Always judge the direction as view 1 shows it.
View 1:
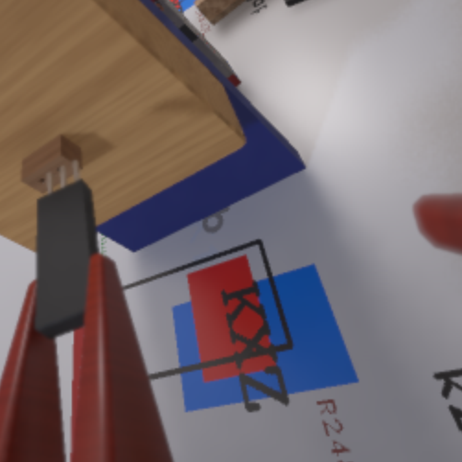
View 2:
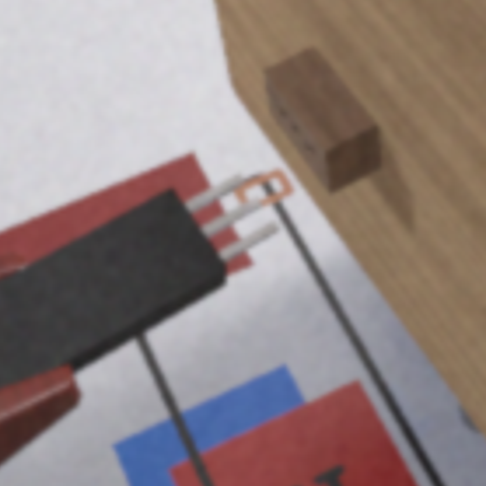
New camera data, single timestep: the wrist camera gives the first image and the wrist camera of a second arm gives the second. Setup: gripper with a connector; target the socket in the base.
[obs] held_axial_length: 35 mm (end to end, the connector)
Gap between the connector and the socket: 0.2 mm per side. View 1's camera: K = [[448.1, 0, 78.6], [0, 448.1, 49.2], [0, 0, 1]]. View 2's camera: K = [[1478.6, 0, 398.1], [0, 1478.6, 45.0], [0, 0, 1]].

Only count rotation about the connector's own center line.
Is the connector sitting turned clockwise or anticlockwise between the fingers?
Clockwise
